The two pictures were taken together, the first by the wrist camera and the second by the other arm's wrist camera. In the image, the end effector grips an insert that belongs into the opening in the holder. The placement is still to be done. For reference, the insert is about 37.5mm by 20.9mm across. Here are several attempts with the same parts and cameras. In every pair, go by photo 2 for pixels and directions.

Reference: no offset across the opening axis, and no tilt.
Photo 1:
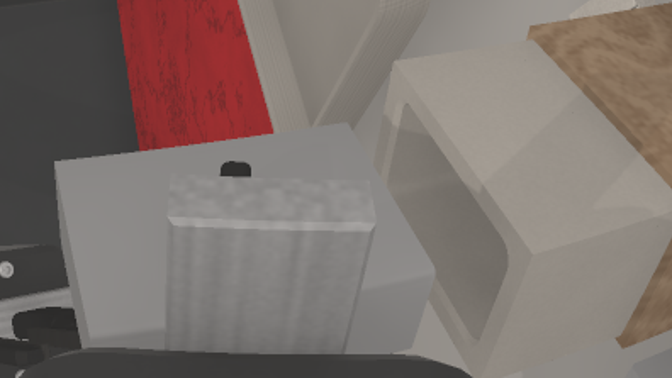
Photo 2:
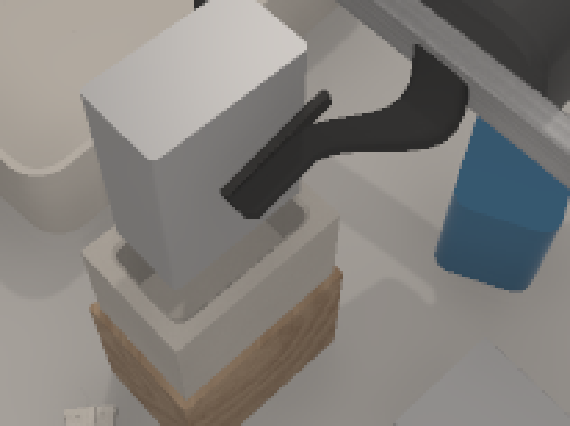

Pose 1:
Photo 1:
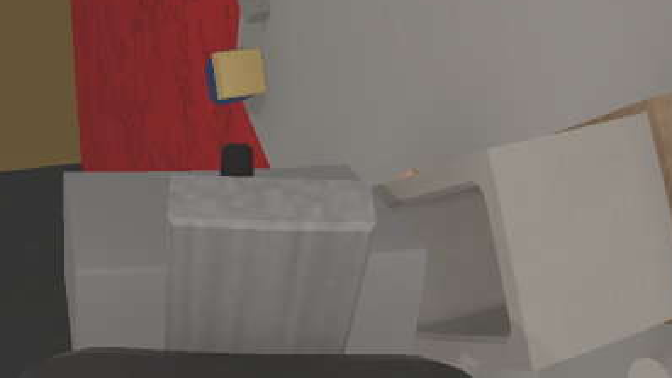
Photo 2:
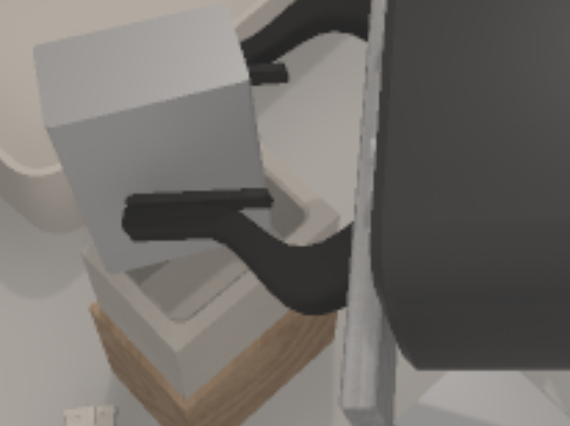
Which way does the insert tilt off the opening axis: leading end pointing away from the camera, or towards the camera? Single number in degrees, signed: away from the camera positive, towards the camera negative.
-5
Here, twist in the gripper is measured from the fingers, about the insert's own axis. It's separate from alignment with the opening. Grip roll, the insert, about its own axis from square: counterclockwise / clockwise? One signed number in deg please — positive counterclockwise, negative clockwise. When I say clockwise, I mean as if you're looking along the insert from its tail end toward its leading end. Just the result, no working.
+21
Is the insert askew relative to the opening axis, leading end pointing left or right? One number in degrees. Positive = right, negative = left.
+4
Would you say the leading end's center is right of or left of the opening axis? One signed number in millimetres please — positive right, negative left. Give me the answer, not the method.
-6.4
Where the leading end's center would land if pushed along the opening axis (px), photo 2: (184, 234)
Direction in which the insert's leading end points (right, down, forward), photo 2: [0.05, 0.58, 0.81]
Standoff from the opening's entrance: 8.4 mm

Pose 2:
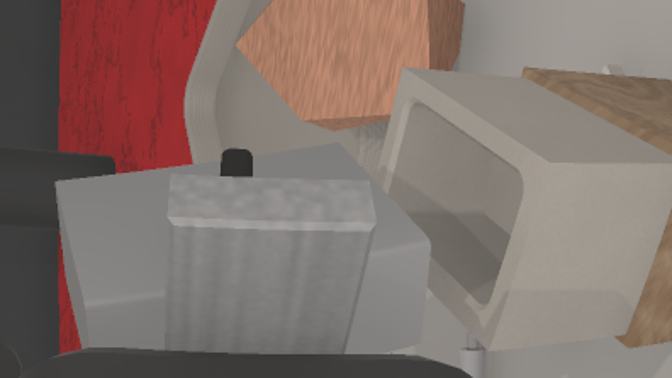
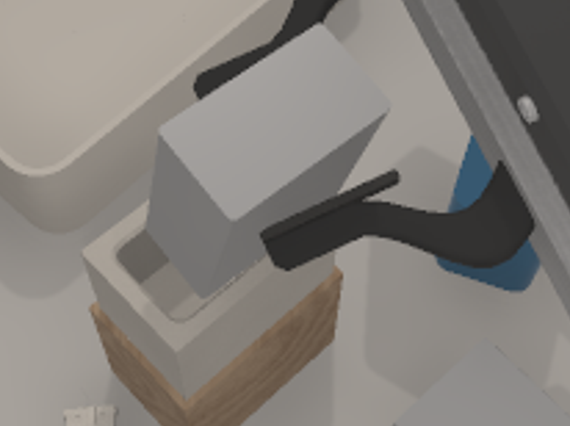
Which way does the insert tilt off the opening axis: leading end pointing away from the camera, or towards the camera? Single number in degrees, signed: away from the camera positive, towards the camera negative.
+11
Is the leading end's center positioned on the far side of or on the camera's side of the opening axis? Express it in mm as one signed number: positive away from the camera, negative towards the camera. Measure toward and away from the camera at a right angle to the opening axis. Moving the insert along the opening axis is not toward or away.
-3.2
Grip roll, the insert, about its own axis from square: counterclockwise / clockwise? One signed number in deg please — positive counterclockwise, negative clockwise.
+15
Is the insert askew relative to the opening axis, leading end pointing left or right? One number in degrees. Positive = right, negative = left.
-8
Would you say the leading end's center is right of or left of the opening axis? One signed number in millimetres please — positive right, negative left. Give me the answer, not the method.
+6.7
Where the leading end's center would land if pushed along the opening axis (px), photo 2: (241, 242)
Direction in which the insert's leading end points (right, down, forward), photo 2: [-0.20, 0.36, 0.91]
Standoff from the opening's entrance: 13.5 mm

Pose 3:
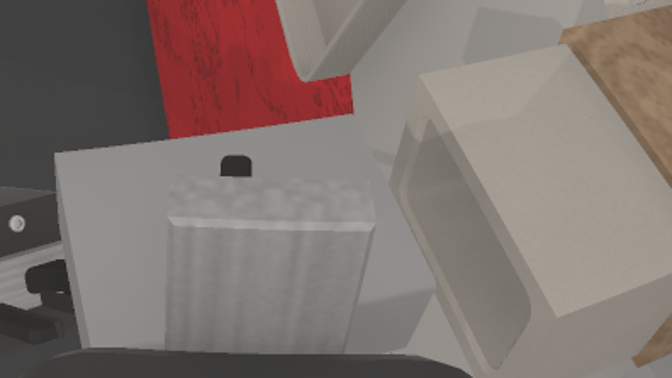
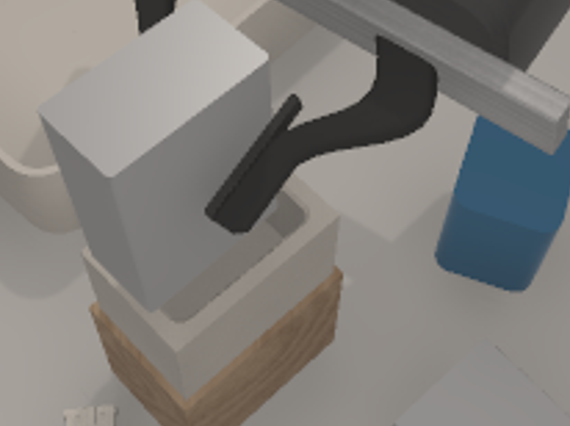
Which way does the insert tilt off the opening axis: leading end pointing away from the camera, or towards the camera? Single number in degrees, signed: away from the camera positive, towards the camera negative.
-2
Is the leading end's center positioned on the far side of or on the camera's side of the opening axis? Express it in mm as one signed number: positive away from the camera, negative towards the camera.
-4.6
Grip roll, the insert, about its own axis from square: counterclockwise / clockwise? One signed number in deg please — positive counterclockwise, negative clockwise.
-8
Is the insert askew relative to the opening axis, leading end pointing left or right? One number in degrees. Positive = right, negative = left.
+2
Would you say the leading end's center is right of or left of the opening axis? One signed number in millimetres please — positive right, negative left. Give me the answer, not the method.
-5.8
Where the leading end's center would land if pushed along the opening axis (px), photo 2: (189, 253)
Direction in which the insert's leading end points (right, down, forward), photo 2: [0.00, 0.55, 0.83]
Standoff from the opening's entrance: 11.8 mm

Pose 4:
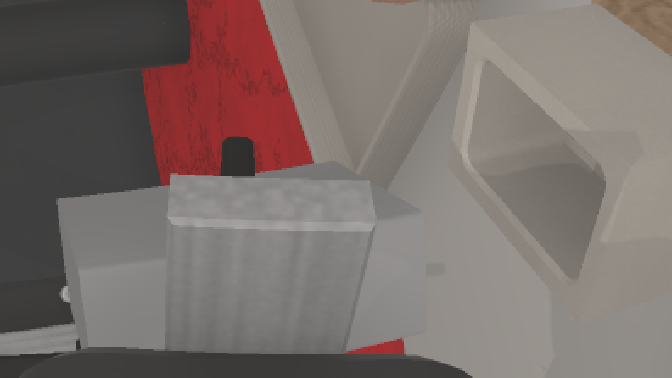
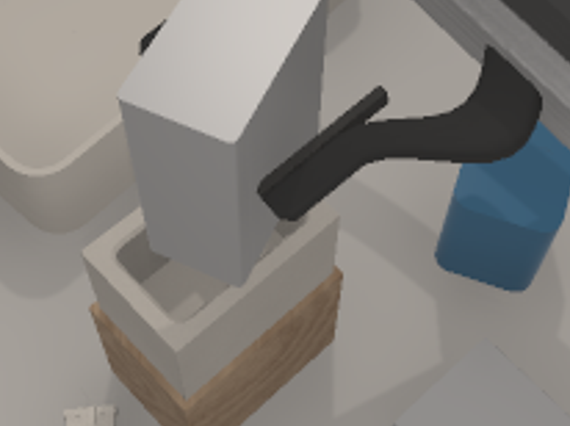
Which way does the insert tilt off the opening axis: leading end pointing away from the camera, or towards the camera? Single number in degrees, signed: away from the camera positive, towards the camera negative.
0
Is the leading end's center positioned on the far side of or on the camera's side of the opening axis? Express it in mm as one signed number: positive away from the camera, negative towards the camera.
-7.0
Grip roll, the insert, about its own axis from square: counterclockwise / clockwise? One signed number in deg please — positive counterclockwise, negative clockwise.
+28
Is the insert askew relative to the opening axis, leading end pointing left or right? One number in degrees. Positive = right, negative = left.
0
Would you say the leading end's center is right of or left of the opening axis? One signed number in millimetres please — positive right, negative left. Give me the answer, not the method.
+5.9
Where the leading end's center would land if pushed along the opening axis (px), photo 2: (239, 257)
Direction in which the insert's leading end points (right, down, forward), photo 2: [-0.04, 0.52, 0.85]
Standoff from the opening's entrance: 28.6 mm

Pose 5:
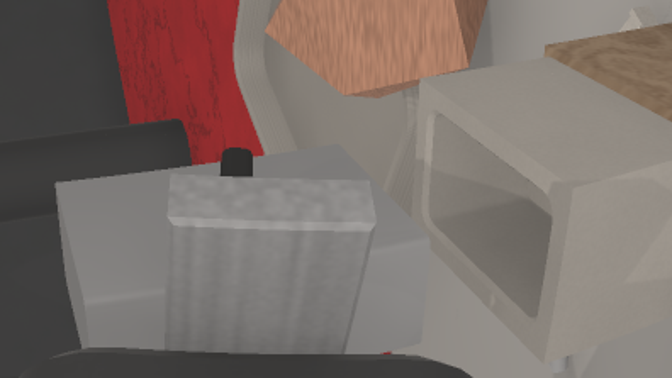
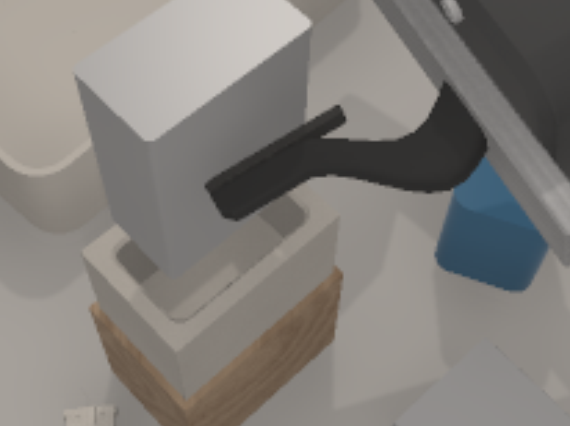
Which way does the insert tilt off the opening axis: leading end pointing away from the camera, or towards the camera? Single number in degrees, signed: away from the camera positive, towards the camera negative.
0
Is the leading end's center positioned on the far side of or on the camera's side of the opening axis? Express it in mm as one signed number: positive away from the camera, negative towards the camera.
-1.5
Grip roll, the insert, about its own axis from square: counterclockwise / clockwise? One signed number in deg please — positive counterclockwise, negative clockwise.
+16
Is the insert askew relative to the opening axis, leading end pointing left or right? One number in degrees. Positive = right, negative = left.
0
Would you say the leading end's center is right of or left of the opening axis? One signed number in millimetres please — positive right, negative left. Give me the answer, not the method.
0.0
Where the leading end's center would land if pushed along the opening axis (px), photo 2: (213, 238)
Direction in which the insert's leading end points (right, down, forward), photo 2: [-0.04, 0.52, 0.85]
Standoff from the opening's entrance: 19.8 mm
